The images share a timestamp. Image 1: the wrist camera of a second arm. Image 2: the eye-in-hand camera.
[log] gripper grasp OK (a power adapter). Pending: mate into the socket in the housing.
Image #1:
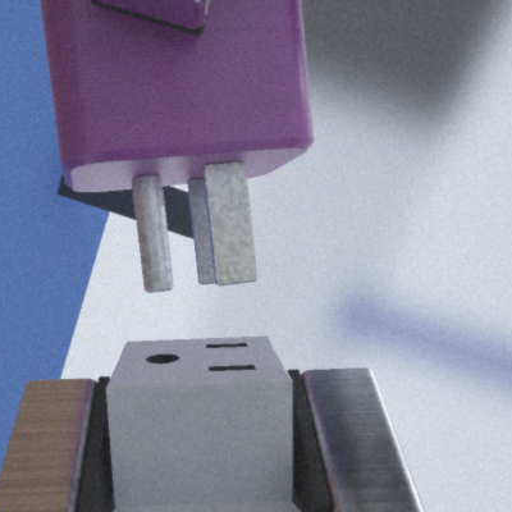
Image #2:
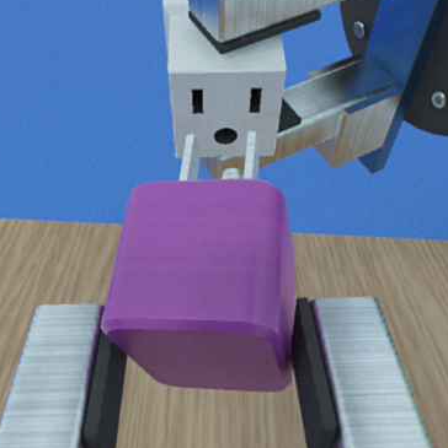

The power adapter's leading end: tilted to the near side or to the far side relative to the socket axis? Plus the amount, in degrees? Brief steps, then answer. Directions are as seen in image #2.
If it were straight, the power adapter would be seen about 48° from end-on
It's seen about 53° from end-on
Its back end leans 53 - 48 = 5° to the far side, so its leading end points to the near side
Answer: near side, 5 degrees

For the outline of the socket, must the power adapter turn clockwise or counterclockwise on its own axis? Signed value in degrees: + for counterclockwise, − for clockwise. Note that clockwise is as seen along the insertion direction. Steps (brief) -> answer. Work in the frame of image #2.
Across its leading end, its midline runs from (196, 158) to (261, 155)
Matched to the socket, that would run from (195, 154) to (261, 159)
So it's rolled about 11° counterclockwise
Answer: -11
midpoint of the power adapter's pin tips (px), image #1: (195, 287)
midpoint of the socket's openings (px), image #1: (198, 357)
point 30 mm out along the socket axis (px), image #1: (190, 170)
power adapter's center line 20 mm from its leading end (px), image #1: (181, 162)
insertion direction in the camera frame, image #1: [0.04, 0.98, 0.21]
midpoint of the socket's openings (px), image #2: (226, 118)
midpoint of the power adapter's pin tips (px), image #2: (228, 156)
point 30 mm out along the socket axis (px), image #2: (232, 226)
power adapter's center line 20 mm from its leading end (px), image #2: (219, 237)
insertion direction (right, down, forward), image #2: [-0.03, -0.83, 0.56]
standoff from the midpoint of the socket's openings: 11.7 mm
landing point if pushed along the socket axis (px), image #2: (226, 118)
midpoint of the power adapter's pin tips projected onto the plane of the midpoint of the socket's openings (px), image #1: (198, 357)
